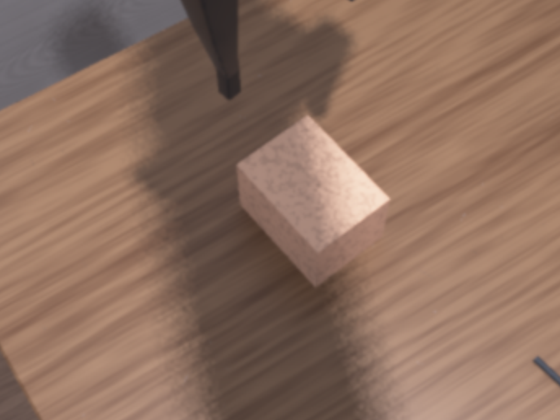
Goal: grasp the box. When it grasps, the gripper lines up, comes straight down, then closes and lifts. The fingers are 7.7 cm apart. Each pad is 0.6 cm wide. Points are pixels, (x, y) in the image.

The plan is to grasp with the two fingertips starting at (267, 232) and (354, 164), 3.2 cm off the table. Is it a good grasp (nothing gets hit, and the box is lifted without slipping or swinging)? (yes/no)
yes
